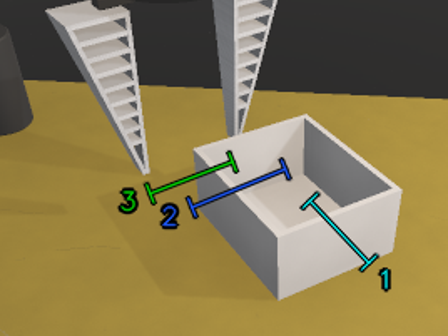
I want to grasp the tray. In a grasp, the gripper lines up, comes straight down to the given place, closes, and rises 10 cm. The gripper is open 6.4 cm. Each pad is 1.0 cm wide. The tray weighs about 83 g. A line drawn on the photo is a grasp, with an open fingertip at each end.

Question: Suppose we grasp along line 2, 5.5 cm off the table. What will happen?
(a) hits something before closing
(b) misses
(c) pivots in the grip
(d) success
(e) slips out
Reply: b
